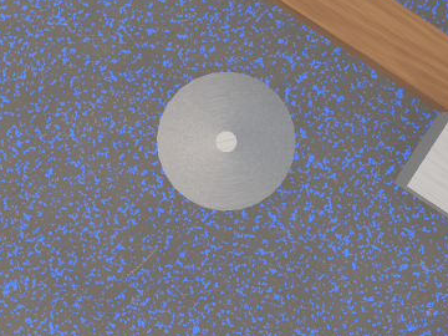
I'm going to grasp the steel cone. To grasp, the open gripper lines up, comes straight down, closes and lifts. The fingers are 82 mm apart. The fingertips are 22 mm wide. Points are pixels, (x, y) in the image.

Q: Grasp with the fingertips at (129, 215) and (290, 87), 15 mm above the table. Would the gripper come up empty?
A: Yes.
